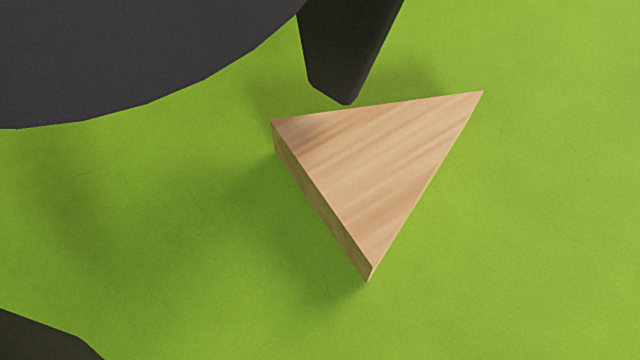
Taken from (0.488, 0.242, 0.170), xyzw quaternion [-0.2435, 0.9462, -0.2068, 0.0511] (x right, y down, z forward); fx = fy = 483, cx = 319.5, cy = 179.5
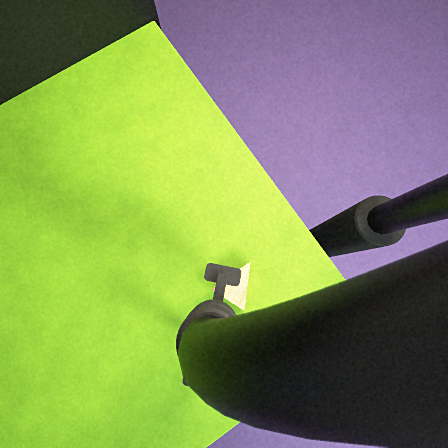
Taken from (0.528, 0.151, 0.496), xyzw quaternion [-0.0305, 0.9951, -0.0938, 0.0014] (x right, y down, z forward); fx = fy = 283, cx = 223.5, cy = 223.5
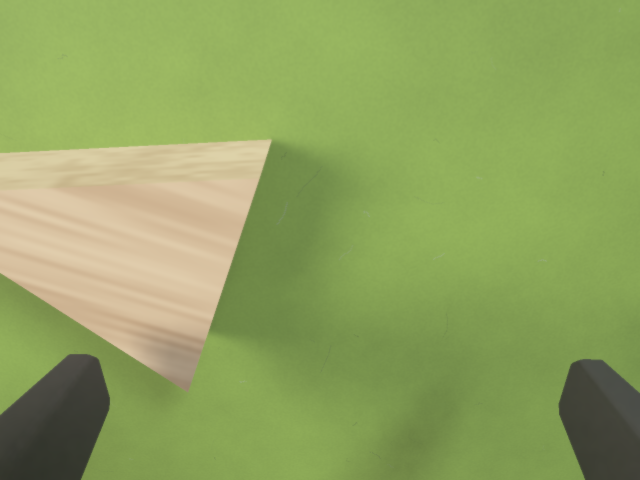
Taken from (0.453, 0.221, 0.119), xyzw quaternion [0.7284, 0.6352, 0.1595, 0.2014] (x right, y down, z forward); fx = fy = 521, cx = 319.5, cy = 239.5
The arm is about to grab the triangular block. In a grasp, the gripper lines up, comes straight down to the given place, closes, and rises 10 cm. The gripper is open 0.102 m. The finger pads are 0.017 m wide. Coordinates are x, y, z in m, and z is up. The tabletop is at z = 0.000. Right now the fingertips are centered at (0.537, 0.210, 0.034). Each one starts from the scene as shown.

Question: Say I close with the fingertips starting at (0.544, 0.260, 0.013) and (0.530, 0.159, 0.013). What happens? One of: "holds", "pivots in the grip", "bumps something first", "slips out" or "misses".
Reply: bumps something first

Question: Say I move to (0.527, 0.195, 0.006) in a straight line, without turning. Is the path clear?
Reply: No

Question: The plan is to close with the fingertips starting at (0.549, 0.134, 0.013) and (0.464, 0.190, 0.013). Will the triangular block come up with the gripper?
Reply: Yes.

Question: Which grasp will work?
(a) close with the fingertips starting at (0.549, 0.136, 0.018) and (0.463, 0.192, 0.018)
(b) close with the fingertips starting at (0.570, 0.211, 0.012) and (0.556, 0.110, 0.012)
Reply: (a)

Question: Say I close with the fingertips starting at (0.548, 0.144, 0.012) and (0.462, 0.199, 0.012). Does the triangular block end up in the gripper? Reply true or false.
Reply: true
